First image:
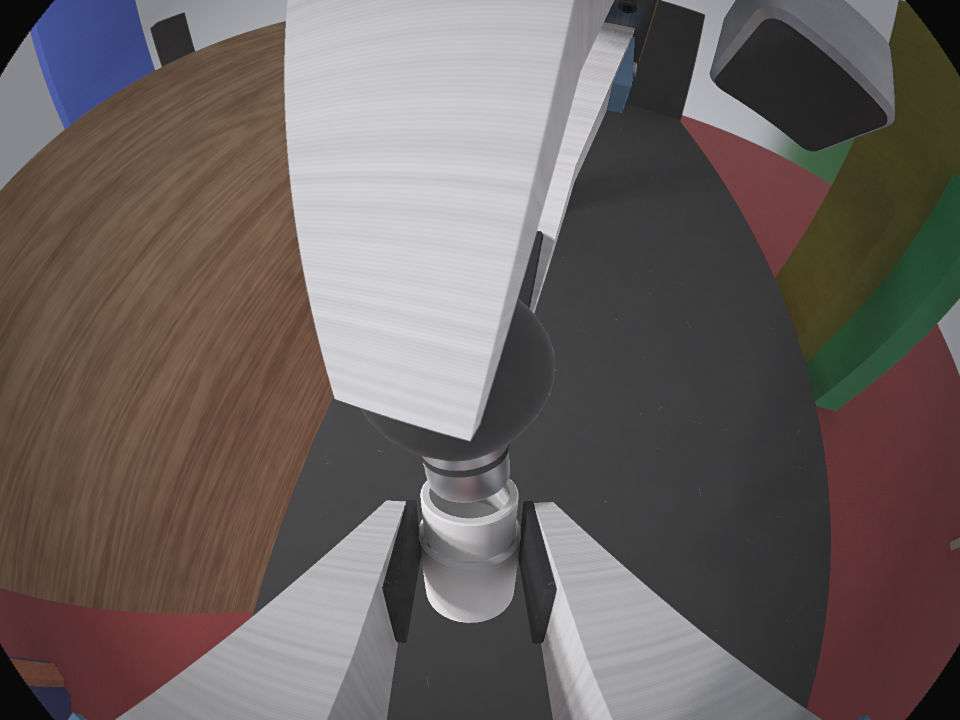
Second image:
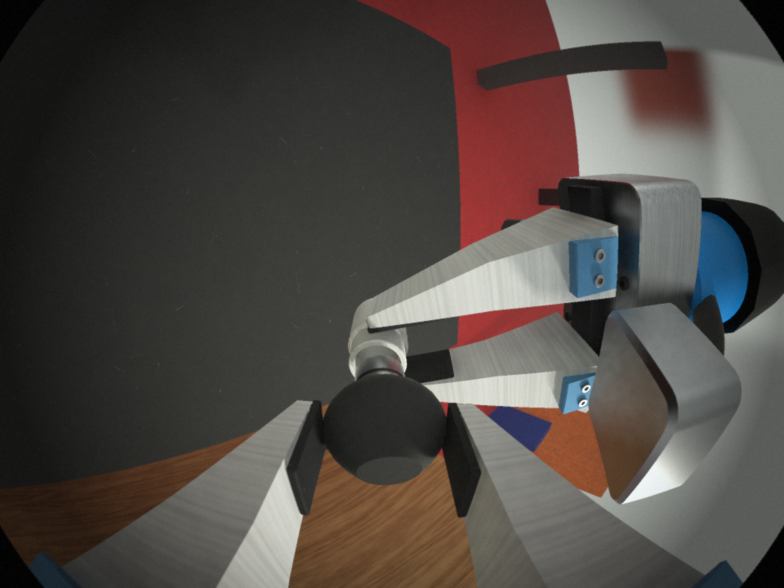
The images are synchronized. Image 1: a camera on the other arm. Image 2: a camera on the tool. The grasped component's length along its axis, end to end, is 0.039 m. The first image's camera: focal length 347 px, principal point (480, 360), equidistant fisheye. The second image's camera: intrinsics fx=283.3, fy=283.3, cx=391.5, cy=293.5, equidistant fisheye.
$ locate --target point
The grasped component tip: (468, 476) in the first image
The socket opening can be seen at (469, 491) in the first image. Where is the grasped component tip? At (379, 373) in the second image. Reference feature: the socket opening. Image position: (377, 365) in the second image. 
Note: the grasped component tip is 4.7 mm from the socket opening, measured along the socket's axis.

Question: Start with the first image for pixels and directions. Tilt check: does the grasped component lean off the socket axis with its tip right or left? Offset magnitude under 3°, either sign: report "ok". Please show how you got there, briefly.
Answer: Tip at (468, 476)
10 mm back along its center line: (462, 436)
If it were straight, that would be at (468, 434)
The difference has a component of 5.9 px left
At about 5.16 px/mm, that's 5.9 / 5.16 = 1.1 mm
Its rear end leans asin(1.1 / 10) = 6° that way, so its tip points right
Final answer: right
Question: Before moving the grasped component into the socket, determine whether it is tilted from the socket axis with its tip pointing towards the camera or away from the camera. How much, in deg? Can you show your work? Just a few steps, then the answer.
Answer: If it were straight, the grasped component would be seen about 54° from end-on
It's seen about 52° from end-on
Its rear end leans 54 - 52 = 2° towards the camera, so its tip points away from the camera
Final answer: 2° away
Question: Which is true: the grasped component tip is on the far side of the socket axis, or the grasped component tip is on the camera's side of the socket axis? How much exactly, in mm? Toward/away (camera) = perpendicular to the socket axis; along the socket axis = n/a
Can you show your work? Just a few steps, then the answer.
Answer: The first image: tip at (468, 476), socket at (469, 491)
The second image: tip at (379, 373), socket at (377, 365)
Let g be the gap along the axis, d the offset away from the first image's camera, and s the offset to the right in the first image
s ≈ -0.1 mm
In the first image it looks 3.2 mm out along the axis: 0.78 g + 0.62 d = 3.2
In the second image it looks 0.8 mm across the axis (right is positive): -0.96 d - 0.3 s = 0.8
Solving: g = 4.7 mm, d = -0.8 mm
Final answer: 0.8 mm to the camera's side
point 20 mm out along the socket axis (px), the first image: (469, 408)
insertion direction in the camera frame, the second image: [-0.02, -0.37, 0.93]
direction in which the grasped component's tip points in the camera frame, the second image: [-0.10, -0.46, 0.88]
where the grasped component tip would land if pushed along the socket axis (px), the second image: (379, 365)
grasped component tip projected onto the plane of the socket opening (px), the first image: (468, 493)
